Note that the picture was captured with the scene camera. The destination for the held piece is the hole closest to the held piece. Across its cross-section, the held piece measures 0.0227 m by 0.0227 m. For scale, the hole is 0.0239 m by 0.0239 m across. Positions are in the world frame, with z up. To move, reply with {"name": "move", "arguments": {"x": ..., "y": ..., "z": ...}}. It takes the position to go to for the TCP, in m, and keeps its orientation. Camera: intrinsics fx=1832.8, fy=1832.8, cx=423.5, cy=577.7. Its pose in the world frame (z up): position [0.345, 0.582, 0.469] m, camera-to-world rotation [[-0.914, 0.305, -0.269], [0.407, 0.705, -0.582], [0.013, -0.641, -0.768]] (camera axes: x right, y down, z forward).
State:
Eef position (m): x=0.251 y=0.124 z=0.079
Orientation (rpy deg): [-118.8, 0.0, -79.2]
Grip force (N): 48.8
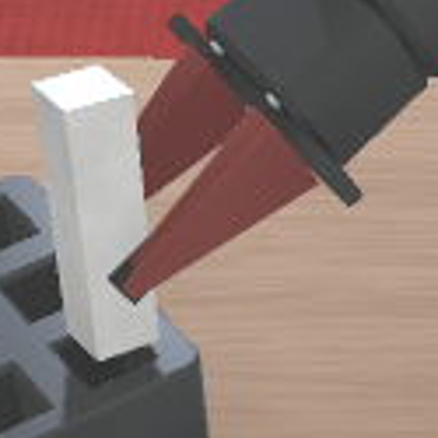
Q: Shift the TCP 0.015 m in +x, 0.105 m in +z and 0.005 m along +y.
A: {"name": "move", "arguments": {"x": 0.266, "y": 0.129, "z": 0.184}}
